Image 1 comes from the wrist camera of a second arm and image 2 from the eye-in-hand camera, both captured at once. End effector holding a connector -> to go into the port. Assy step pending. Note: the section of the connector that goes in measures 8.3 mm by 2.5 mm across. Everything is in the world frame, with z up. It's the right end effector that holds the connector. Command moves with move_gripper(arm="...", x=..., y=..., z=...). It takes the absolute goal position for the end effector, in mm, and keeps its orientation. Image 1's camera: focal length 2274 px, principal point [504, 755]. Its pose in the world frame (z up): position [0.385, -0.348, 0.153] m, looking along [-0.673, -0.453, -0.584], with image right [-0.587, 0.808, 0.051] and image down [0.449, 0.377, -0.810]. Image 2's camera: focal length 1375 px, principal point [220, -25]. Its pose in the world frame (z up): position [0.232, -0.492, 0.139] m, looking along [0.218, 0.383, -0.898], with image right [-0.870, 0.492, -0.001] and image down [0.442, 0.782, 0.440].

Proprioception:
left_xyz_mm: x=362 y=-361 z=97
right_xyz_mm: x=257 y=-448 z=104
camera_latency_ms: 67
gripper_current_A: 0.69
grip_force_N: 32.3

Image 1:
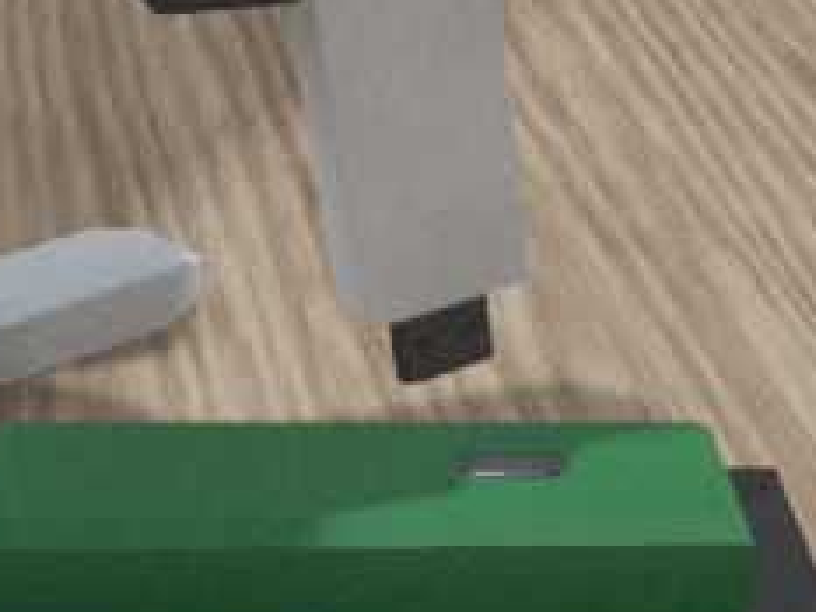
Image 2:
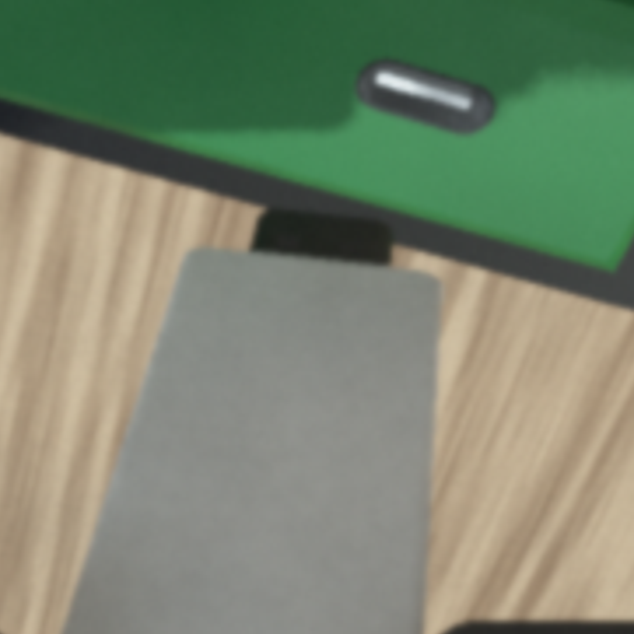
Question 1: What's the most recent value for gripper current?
0.69 A

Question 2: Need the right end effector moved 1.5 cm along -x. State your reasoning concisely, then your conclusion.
Now at x=257 y=-448 z=104
Move by x=-15 y=0 z=0
x: 257 - 15 = 242
y: -448 + 0 = -448
z: 104 + 0 = 104
Answer: move_gripper(arm="right", x=242, y=-448, z=104)

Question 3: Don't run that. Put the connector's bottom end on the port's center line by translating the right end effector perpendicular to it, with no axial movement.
move_gripper(arm="right", x=249, y=-446, z=104)
